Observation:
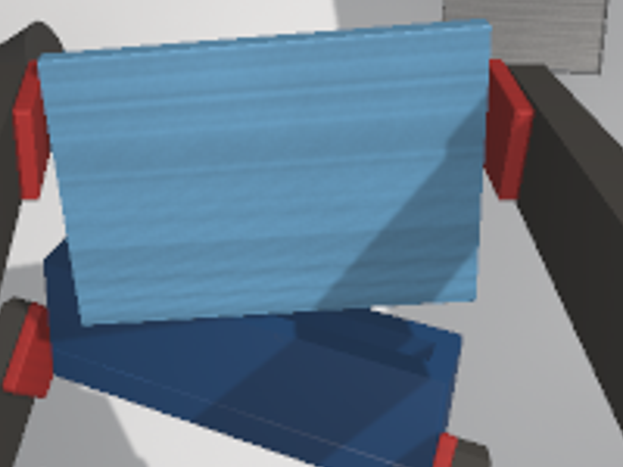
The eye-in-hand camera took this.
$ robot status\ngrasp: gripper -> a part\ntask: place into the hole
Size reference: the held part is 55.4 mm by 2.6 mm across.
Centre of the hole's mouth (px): (241, 296)
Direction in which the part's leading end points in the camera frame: [0.10, 0.89, 0.45]
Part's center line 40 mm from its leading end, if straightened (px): (289, 53)
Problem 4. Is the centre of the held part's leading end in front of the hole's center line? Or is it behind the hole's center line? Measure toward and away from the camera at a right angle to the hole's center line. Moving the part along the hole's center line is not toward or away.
In front
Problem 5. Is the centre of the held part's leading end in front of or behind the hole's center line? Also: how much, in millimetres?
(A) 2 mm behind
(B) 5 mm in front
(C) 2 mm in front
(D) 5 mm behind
B
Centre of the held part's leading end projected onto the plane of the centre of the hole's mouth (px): (275, 321)
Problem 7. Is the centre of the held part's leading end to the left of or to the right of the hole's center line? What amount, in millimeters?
Right, 5 mm
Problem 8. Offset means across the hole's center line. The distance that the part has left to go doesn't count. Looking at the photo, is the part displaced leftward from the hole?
No
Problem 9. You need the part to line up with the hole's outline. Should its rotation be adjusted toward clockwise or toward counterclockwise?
It should be adjusted toward clockwise.
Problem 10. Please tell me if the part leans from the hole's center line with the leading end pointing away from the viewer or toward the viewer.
Toward
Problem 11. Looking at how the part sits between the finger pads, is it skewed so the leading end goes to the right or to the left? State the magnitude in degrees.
Right, 5°
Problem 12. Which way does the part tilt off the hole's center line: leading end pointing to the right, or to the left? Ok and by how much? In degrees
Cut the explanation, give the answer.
Right, 5°
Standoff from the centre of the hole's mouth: 3 mm
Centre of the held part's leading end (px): (275, 308)
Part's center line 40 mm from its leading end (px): (260, 50)
